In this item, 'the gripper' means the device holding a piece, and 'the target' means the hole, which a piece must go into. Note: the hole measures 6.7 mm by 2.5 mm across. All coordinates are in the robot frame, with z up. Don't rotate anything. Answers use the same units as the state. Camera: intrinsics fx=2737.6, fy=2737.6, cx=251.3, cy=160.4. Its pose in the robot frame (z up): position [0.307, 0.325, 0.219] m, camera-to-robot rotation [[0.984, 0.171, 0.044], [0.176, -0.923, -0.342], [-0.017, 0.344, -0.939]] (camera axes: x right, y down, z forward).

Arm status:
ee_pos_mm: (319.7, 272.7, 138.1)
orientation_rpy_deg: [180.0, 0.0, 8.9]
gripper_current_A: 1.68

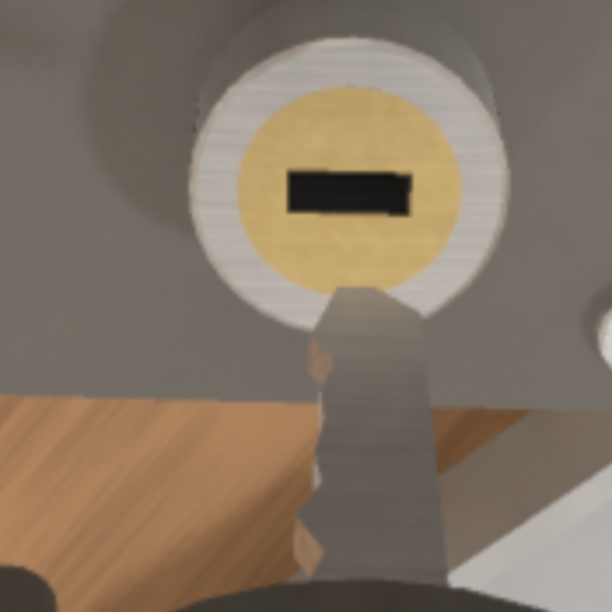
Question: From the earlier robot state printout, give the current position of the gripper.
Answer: (319.7, 272.7, 138.1)
